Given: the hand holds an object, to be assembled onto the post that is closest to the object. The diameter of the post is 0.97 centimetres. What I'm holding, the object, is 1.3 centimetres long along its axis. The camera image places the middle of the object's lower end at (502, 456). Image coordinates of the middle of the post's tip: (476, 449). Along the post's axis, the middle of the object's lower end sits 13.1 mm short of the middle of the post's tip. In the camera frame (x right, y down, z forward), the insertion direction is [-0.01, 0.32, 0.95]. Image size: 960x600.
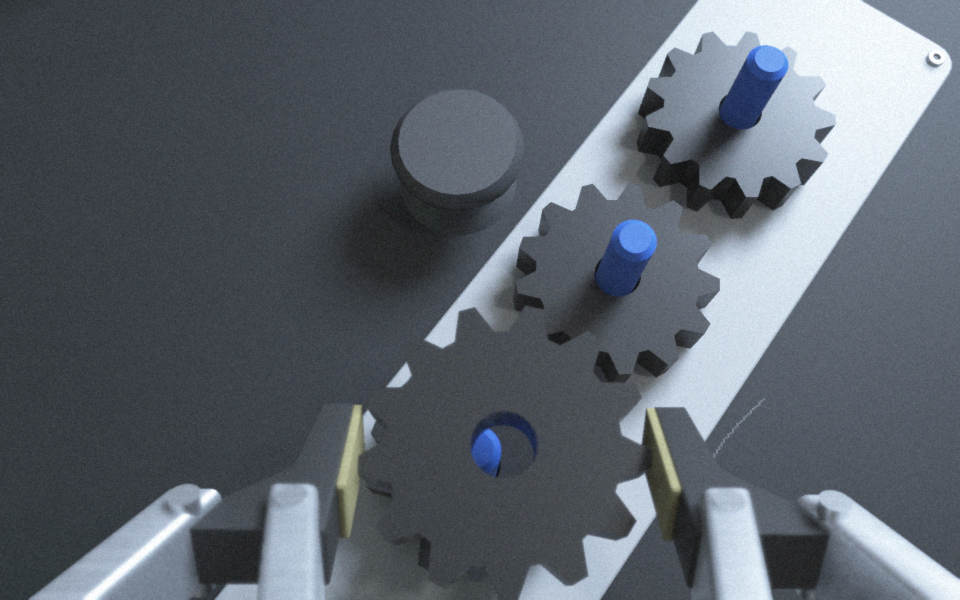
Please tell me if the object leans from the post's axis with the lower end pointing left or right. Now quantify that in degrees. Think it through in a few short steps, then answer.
Lower end at (502, 456)
10 mm back along its center line: (503, 447)
If it were straight, that would be at (505, 447)
The difference has a component of 1.4 px left
At about 5.92 px/mm, that's 1.4 / 5.92 = 0.2 mm
Its tail end leans asin(0.2 / 10) = 1° that way, so its lower end points right
Answer: 1 degree right
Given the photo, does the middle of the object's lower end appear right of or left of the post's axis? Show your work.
Lower end at (502, 456), post at (476, 449)
Gap along the axis ≈ 13.1 mm
Pushed straight on, it lands at (500, 465)
Its miss has a component of 23.4 px right
Scale that way ≈ 5.12 px/mm
Offset = 23.4 / 5.12 = 4.6 mm
Answer: right
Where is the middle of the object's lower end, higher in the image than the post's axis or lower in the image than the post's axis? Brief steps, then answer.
Lower end at (502, 456), post at (476, 449)
Gap along the axis ≈ 13.1 mm
Pushed straight on, it lands at (500, 465)
Its miss has a component of 16.5 px down in the image
Scale that way ≈ 5.16 px/mm
Offset = 16.5 / 5.16 = 3.2 mm
Answer: lower
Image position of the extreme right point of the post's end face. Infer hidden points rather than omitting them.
(494, 449)
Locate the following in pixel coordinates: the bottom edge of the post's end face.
(476, 466)
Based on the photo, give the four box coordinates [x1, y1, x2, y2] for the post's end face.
[459, 431, 494, 466]
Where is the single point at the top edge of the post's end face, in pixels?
(476, 431)
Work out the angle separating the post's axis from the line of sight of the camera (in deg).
9
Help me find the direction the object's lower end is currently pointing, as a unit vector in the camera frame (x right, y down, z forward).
[0.01, 0.32, 0.95]
